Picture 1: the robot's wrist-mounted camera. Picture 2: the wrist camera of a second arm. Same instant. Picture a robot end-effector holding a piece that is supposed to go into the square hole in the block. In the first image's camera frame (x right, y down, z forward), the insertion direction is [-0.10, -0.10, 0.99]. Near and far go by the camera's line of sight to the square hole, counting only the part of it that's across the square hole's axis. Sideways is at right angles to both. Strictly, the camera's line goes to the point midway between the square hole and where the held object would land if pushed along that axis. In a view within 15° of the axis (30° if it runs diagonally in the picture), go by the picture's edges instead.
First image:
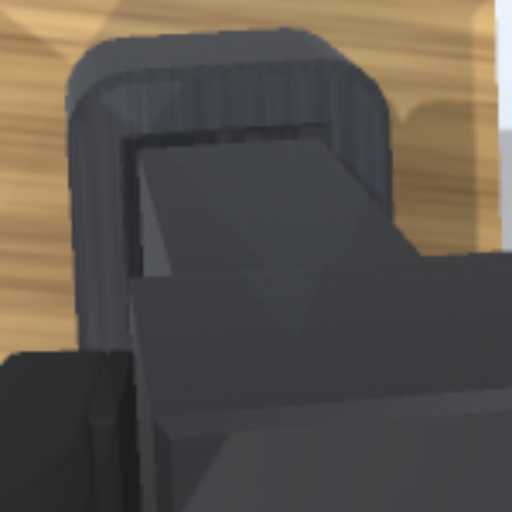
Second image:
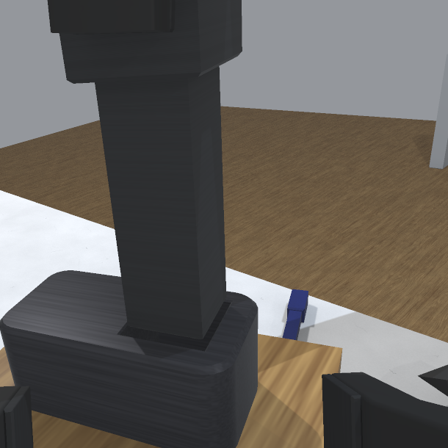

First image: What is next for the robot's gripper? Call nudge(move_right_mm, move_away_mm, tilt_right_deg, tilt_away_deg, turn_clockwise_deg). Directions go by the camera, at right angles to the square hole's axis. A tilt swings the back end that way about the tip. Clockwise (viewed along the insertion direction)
nudge(-0.3, 0.7, 0, 0, 0)
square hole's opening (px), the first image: (230, 233)
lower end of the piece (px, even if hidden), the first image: (231, 230)
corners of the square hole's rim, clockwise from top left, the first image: (123, 139), (327, 126), (335, 324), (133, 340)
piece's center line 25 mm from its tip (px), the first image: (257, 287)
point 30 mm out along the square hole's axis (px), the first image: (261, 303)
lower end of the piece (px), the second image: (178, 314)
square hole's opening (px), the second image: (176, 316)
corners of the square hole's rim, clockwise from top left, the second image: (154, 290), (230, 301), (204, 349), (119, 333)
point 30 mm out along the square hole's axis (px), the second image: (169, 227)
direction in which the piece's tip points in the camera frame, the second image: [0.11, 0.89, 0.45]
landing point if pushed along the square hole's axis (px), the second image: (178, 317)
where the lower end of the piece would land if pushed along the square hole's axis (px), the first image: (230, 227)
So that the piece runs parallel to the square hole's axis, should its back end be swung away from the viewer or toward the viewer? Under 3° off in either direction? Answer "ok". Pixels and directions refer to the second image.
ok
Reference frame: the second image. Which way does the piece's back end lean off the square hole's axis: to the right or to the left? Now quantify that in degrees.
0°
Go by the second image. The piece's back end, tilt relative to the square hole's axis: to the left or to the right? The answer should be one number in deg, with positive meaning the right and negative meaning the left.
0
